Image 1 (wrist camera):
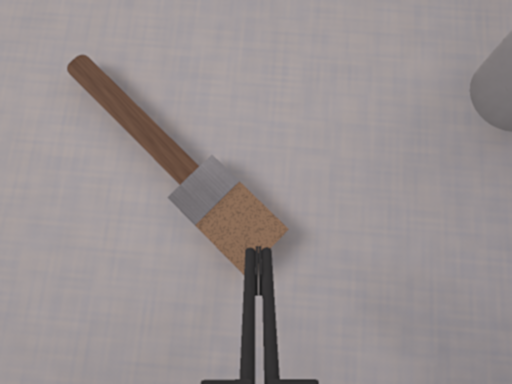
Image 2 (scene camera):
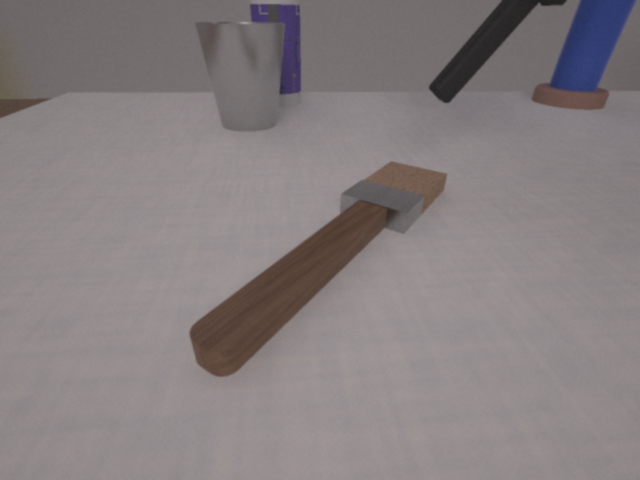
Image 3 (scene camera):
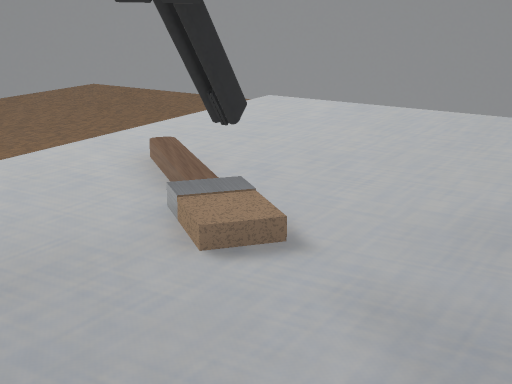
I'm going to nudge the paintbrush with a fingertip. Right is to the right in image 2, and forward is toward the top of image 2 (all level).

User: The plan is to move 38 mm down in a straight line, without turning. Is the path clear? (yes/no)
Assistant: yes
